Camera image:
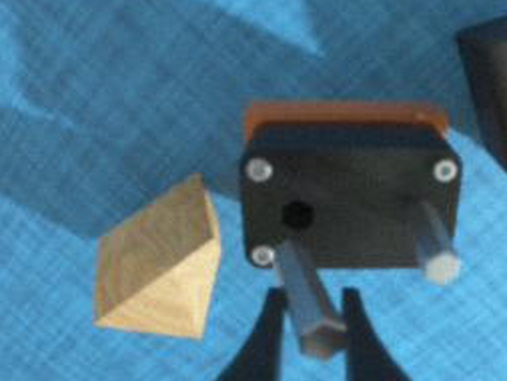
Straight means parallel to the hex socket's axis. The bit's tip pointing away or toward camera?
away
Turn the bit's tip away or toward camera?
toward
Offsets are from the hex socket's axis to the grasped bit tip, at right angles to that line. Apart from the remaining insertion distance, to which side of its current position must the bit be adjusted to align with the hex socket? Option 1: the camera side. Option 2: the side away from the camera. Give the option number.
1
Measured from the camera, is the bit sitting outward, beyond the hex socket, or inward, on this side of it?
Outward
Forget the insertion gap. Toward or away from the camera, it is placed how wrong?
Too far away from the camera
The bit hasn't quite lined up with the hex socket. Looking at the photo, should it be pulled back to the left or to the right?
It should be pulled back to the right.
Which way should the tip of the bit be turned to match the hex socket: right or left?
Right
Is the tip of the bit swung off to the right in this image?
No.
